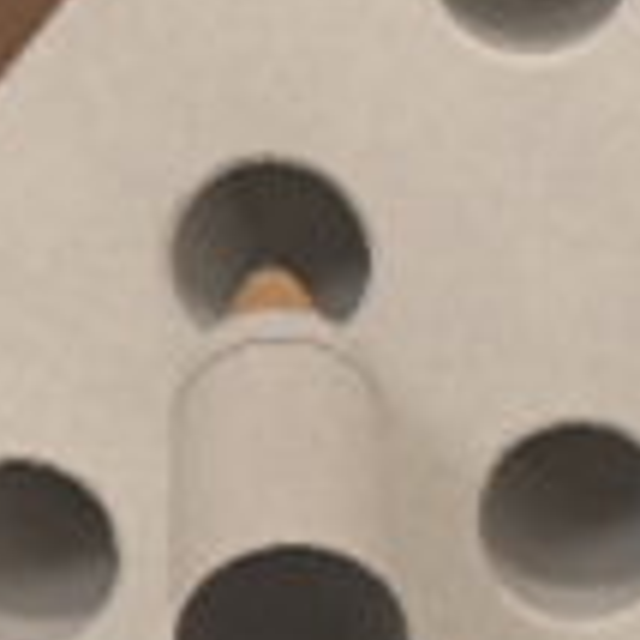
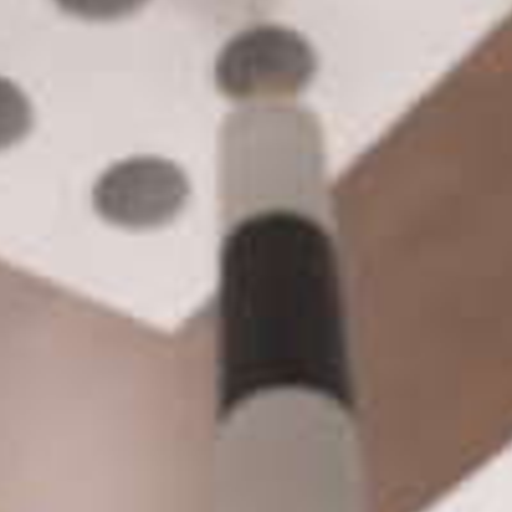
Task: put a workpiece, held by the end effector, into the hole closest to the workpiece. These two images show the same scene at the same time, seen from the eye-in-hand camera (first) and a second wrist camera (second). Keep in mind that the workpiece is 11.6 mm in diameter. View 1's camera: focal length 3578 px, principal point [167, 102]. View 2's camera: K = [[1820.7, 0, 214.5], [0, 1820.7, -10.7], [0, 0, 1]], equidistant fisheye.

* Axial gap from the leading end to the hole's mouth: 0 mm
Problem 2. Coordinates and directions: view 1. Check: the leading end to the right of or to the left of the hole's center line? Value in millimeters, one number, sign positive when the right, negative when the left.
0
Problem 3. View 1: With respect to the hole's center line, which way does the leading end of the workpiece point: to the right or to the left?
Left
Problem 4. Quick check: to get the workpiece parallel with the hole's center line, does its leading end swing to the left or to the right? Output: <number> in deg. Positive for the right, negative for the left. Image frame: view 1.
8
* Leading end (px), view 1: [268, 263]
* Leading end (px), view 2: [266, 70]
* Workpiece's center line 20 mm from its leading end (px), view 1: [278, 425]
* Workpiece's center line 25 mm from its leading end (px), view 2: [272, 174]
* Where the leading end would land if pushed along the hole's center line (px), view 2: [266, 69]
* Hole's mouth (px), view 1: [269, 263]
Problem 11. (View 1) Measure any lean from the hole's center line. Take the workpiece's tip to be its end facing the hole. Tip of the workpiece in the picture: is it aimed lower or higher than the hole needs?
higher
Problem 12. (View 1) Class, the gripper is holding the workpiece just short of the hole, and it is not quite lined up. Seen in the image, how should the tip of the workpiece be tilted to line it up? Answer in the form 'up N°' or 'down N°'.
down 15°
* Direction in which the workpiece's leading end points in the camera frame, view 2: [0.00, -0.39, 0.92]
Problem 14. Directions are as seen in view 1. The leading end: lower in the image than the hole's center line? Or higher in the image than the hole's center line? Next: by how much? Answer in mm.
0 mm
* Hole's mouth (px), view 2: [266, 68]
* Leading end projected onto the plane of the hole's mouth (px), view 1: [269, 262]
